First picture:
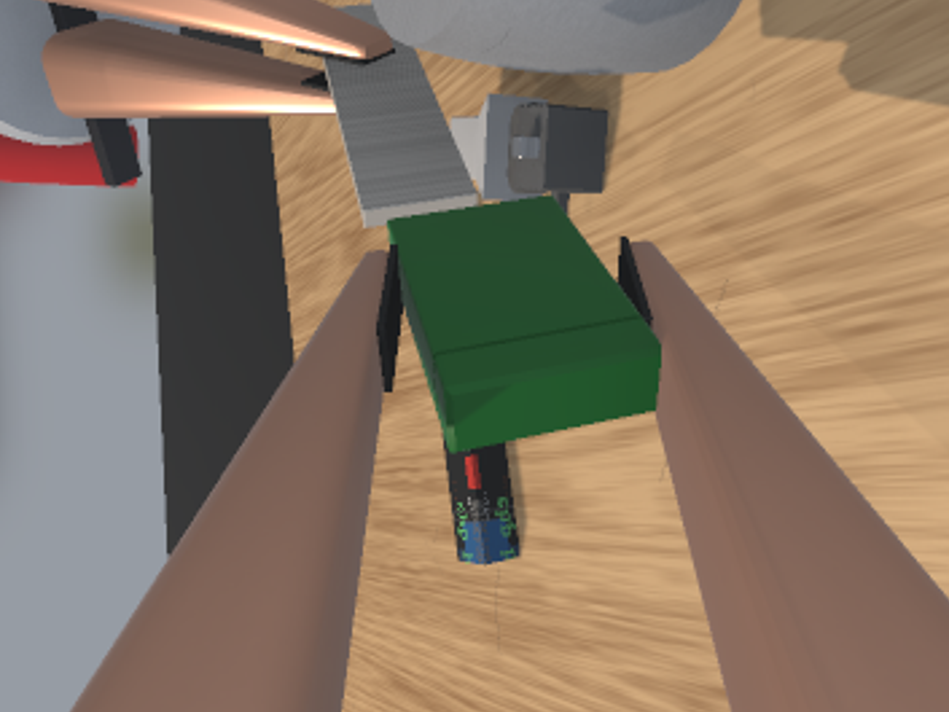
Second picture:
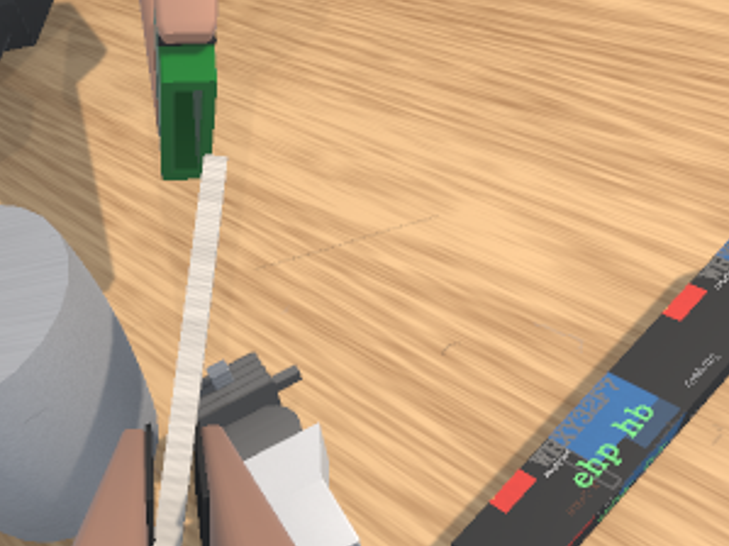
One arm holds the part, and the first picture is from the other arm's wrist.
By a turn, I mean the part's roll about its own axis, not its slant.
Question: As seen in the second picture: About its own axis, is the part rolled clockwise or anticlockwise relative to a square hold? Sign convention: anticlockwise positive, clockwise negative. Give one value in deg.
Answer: 0

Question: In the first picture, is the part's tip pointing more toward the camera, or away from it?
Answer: Toward
